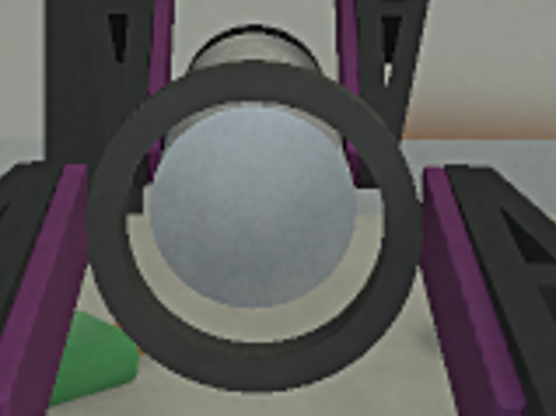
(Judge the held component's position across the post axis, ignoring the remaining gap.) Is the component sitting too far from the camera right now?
No

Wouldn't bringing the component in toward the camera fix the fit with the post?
No
